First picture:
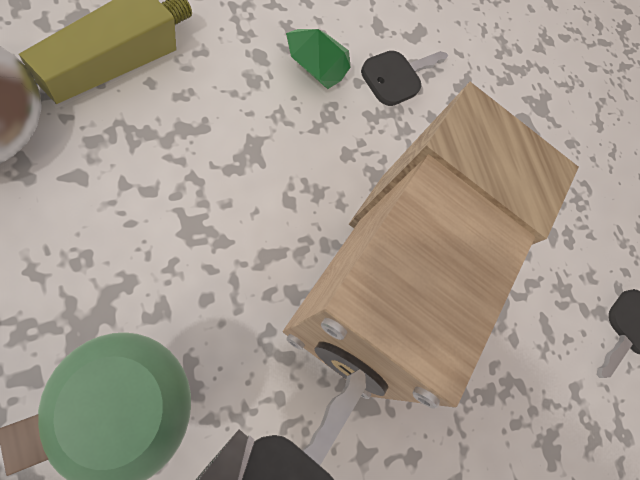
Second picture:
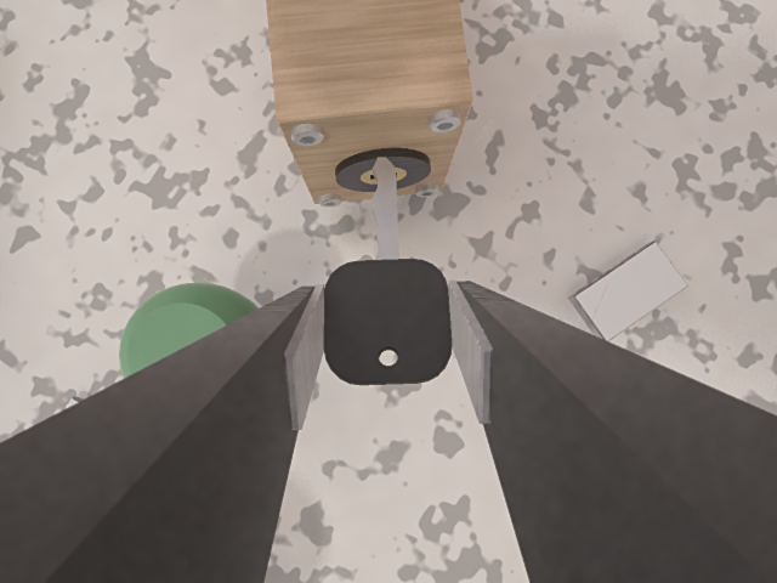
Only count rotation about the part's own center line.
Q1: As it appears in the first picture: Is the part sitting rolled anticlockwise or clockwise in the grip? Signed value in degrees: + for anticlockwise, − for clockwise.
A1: 1
